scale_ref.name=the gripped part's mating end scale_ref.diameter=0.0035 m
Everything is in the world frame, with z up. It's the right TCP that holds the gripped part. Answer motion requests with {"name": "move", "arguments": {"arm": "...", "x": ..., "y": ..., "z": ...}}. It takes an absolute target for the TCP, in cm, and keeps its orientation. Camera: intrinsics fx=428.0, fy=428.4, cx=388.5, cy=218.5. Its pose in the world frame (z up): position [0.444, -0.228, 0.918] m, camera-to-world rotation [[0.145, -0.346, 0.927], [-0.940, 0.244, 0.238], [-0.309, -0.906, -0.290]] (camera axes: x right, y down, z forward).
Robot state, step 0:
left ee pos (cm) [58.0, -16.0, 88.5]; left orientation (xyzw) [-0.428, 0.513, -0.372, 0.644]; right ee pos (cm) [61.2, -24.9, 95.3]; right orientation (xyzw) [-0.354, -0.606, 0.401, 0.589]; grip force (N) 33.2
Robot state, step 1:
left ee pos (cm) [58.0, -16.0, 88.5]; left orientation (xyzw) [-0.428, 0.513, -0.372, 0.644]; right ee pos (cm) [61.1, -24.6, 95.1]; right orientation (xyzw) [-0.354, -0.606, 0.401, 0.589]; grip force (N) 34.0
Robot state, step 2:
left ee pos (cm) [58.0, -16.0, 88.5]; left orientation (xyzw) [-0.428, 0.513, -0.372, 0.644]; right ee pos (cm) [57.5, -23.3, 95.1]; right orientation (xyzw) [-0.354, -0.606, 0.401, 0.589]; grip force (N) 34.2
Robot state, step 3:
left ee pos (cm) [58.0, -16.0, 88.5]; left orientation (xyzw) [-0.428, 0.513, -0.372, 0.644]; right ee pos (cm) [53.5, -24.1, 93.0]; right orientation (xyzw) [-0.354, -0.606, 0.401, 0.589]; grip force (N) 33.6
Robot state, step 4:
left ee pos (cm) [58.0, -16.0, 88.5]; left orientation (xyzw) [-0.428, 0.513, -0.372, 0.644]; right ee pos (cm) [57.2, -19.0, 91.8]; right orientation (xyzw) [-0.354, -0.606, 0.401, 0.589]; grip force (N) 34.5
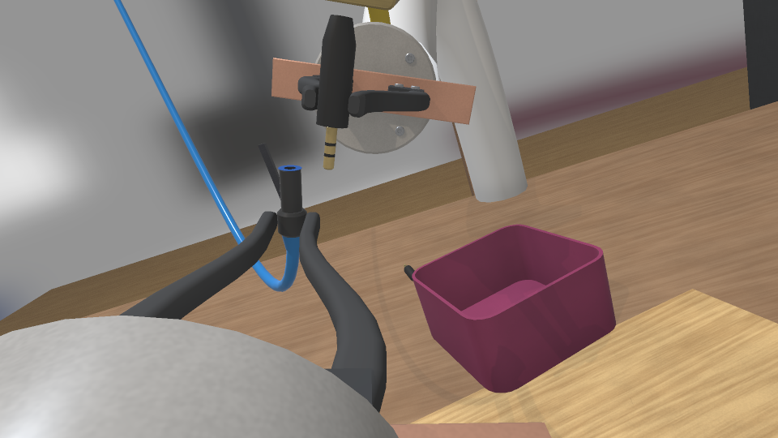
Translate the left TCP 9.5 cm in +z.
{"name": "move", "arguments": {"arm": "left", "x": 58.0, "y": -16.0, "z": 98.0}}
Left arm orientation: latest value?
[-0.428, 0.513, -0.372, 0.644]
